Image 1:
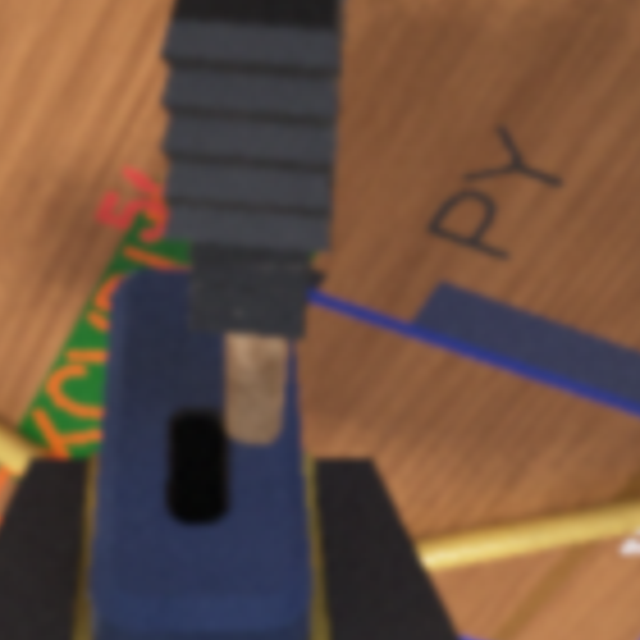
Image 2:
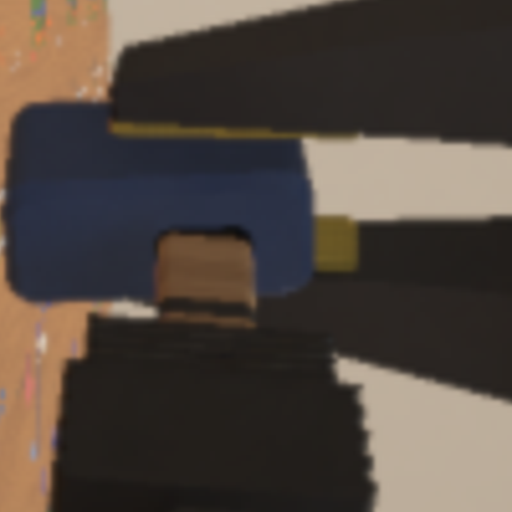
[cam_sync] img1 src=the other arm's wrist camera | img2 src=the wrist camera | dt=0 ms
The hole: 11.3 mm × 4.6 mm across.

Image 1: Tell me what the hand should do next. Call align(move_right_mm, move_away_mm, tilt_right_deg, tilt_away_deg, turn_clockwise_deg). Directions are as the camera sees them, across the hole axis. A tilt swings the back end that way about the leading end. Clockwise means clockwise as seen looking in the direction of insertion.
align(-4.9, -0.4, 0, -3, -7)
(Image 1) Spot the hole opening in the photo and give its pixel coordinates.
(198, 463)
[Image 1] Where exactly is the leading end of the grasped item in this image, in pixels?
(257, 392)
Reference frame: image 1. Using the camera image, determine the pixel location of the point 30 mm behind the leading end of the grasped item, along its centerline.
(265, 97)
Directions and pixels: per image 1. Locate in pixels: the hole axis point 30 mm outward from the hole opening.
(197, 199)
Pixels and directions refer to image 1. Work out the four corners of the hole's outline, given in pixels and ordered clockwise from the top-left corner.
(172, 410), (223, 410), (225, 520), (170, 520)
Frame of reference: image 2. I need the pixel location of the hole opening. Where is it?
(203, 246)
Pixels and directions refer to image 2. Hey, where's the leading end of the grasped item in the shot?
(204, 251)
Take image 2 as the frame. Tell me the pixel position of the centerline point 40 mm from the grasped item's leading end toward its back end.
(209, 492)
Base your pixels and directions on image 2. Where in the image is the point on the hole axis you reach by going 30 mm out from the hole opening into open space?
(219, 405)
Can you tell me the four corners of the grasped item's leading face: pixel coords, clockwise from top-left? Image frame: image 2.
(162, 232), (250, 240), (246, 270), (158, 262)
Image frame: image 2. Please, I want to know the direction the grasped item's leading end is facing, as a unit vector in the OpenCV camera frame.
[0.01, -0.37, 0.93]
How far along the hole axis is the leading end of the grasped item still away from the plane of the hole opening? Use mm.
8 mm
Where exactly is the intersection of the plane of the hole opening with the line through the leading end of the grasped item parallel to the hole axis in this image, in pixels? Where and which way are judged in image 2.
(200, 212)
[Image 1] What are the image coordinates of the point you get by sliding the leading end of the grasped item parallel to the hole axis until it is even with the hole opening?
(255, 460)
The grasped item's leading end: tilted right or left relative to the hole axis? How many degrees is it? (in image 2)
Right, 3°
